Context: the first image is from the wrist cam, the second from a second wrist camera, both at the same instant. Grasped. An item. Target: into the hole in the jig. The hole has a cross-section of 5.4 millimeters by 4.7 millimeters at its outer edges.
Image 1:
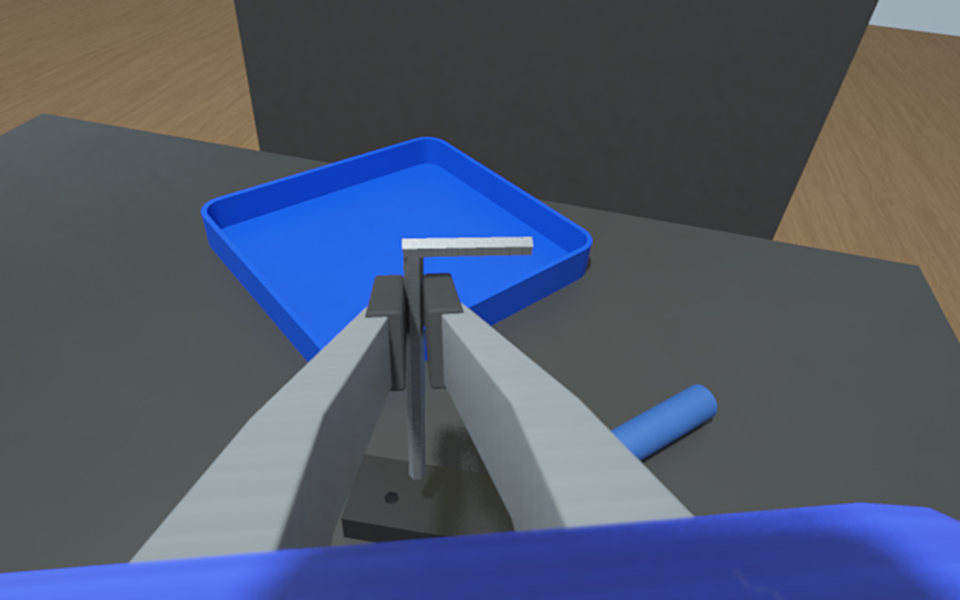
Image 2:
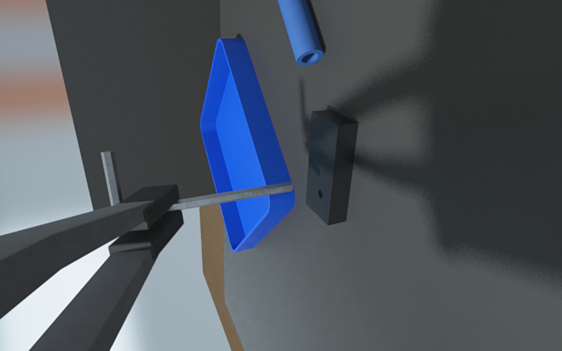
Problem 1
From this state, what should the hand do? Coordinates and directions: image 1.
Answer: Tilt the item's rear end 5° closer to the camera, pivoting on its leading end. Roll it 14° clockwise, as seen from its rear end. Shift the item 9 mm left and 4 mm farther from the camera. Then push it straight in.
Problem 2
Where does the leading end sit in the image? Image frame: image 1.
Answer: (417, 474)
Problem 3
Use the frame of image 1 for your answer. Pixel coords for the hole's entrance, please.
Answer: (391, 497)
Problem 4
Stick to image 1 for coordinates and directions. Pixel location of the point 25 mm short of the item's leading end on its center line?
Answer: (416, 418)
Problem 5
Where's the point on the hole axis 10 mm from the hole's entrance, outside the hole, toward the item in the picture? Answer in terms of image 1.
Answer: (390, 480)
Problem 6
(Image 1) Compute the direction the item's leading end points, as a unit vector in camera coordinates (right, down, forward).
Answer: [-0.05, 0.82, 0.57]
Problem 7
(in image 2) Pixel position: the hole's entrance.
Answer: (320, 194)
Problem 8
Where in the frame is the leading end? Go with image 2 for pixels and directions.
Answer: (291, 186)
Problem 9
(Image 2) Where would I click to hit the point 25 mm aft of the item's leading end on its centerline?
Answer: (244, 194)
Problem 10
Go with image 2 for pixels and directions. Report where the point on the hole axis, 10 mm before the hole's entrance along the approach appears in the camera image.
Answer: (304, 197)
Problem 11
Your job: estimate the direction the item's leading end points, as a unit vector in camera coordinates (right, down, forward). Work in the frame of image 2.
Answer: [0.94, -0.15, 0.30]
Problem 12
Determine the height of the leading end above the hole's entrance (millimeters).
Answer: 19
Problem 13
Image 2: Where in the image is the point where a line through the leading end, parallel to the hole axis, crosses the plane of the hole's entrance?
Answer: (323, 180)
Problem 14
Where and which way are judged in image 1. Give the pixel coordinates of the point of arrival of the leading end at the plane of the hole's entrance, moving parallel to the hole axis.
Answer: (417, 507)
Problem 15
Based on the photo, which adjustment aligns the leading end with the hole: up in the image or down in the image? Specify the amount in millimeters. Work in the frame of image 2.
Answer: 7 mm down
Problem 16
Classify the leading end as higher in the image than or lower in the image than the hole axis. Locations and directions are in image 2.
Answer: higher
